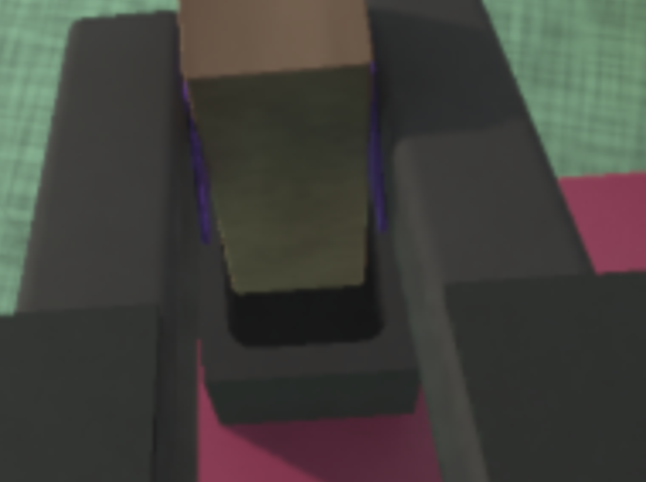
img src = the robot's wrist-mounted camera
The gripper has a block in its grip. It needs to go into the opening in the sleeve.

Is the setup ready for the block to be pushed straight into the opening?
Yes. It's lined up and straight, so guide it straight in.

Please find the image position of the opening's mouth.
(301, 264)

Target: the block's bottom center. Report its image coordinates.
(292, 225)

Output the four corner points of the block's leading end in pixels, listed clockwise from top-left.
(224, 168), (349, 158), (364, 284), (234, 293)

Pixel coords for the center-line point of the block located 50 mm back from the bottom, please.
(276, 61)

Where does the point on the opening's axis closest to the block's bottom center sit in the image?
(296, 211)

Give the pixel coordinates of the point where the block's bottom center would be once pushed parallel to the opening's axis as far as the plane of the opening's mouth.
(298, 277)

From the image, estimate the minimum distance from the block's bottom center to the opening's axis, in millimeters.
2 mm
